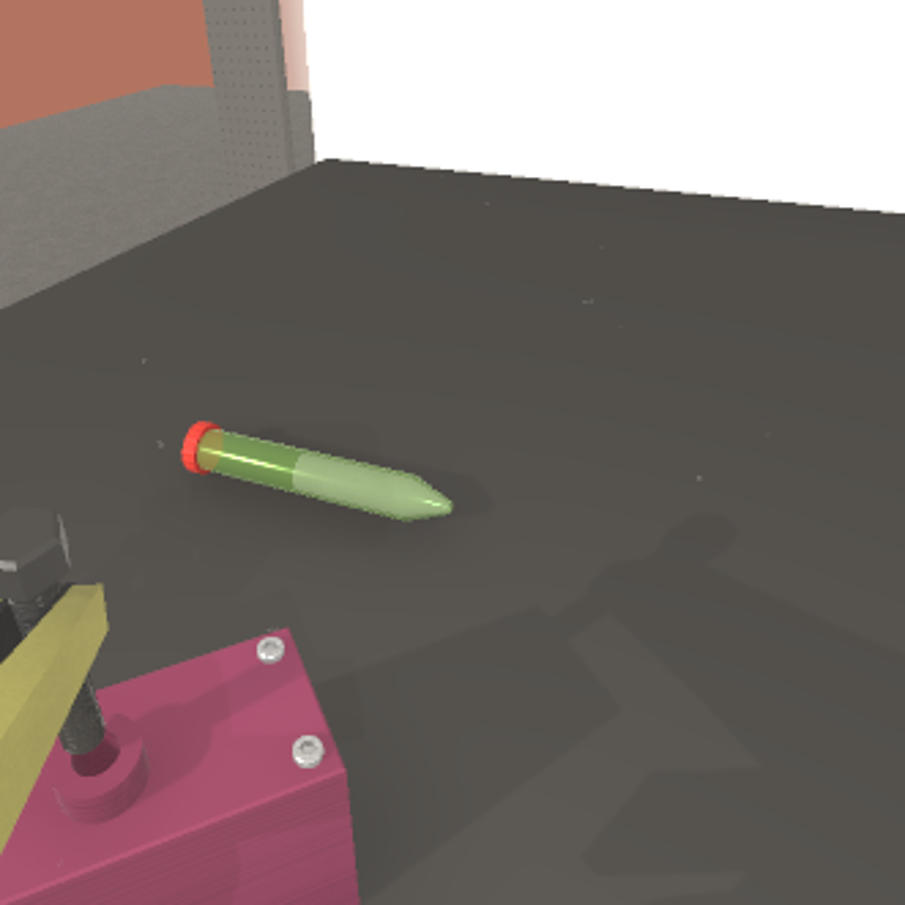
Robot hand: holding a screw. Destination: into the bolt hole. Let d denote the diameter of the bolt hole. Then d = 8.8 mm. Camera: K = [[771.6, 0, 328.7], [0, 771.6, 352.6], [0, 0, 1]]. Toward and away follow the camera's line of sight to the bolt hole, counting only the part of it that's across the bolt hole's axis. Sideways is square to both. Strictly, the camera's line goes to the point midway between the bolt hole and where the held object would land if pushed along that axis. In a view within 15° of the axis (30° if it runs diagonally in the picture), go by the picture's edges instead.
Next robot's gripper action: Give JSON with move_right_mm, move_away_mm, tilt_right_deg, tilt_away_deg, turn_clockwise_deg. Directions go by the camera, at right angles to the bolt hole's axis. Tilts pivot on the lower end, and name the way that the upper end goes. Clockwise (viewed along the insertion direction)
{"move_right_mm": 0.9, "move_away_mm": -1.8, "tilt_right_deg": 0, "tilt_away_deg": 2, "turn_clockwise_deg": 0}
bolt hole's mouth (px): [95, 753]
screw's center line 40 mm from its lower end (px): [29, 576]
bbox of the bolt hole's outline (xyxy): [70, 731, 120, 776]
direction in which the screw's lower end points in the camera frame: [0.05, 0.86, 0.51]
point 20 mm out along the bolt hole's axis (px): [69, 678]
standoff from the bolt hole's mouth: 3.7 mm
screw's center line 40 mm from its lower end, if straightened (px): [26, 570]
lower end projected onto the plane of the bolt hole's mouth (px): [88, 748]
